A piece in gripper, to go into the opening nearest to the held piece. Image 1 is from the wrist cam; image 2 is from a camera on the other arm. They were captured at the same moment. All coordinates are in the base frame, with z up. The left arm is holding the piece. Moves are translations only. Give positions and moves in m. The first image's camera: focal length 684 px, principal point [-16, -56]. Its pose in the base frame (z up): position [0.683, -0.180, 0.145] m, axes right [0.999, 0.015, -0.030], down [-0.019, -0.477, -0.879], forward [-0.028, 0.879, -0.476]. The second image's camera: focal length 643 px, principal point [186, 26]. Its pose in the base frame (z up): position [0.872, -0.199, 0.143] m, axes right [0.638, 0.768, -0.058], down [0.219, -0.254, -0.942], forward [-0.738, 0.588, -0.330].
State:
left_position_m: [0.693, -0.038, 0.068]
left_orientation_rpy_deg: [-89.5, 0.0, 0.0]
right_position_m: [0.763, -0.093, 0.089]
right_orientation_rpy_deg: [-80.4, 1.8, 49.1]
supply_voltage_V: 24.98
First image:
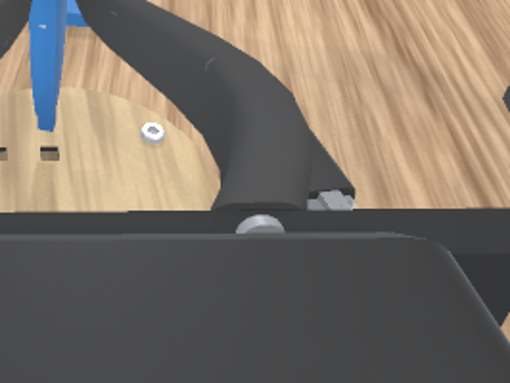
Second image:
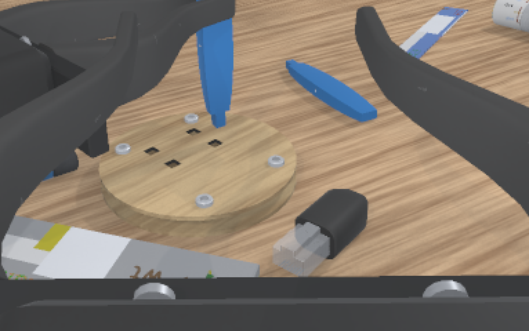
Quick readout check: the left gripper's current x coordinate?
0.693
